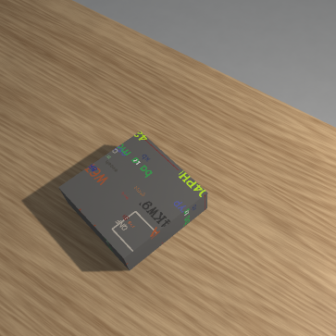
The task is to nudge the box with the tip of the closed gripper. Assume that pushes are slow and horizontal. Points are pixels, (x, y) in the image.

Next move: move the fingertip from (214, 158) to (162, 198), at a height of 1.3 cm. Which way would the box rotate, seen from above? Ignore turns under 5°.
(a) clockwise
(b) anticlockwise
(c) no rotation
a
